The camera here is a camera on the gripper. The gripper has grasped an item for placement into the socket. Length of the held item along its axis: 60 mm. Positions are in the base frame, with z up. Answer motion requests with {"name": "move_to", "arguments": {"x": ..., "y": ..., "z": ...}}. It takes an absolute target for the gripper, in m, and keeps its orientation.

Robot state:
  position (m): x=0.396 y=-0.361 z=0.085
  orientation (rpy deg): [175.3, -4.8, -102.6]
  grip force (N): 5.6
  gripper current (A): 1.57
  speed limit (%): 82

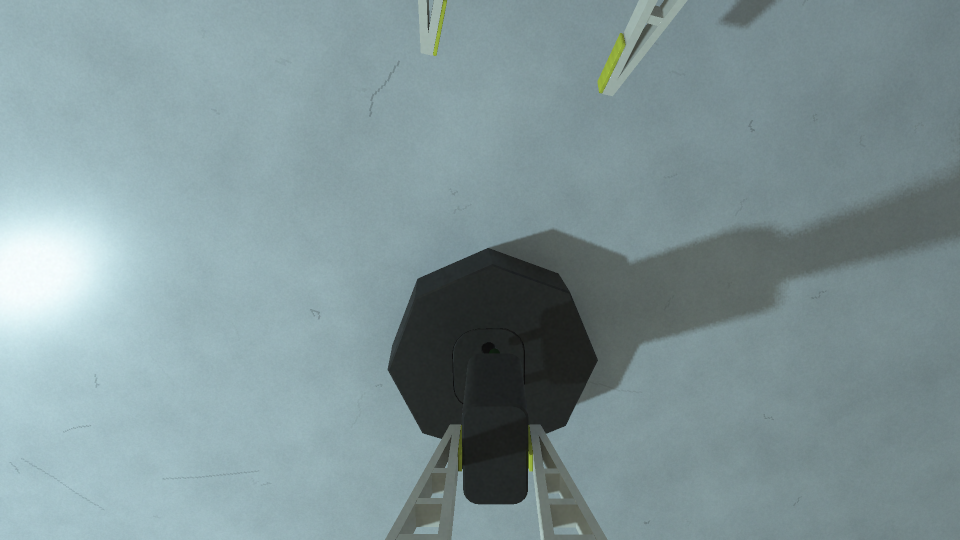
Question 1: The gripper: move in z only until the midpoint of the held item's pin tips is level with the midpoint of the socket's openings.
{"name": "move_to", "arguments": {"x": 0.396, "y": -0.361, "z": 0.078}}
